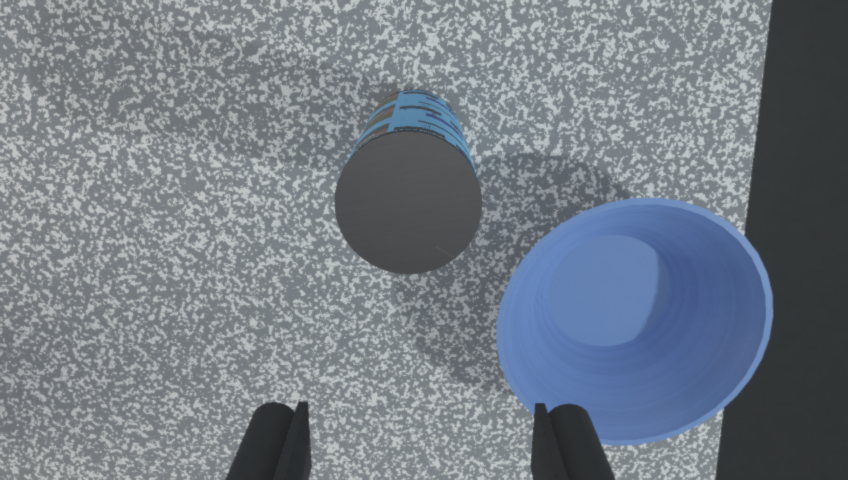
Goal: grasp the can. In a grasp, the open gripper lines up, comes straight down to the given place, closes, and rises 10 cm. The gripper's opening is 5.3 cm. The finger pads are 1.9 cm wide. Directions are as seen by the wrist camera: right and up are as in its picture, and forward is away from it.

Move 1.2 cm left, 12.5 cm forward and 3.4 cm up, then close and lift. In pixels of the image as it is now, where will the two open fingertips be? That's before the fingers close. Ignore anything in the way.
(333, 268) and (457, 269)

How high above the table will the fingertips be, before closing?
9.8 cm

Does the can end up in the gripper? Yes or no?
No

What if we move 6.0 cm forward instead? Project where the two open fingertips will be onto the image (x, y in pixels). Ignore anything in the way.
(342, 379) and (502, 380)

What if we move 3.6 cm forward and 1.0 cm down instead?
(331, 431) and (512, 432)
